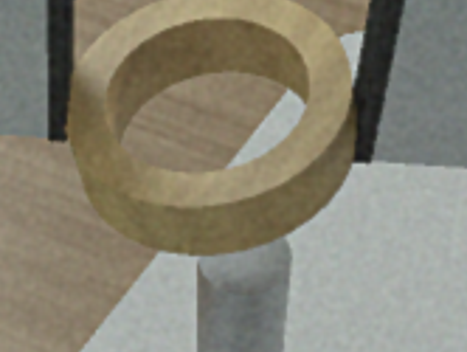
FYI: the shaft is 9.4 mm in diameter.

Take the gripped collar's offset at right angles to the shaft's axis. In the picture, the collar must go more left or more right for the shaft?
More right
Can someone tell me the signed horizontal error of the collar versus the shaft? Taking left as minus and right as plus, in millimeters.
-3.2 mm
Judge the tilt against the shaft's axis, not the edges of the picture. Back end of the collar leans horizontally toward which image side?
Left
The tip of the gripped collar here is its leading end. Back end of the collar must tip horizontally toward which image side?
Right
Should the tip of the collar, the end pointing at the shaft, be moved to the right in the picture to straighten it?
No
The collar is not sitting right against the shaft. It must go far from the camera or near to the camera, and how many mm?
Near to the camera, by 10.4 mm.
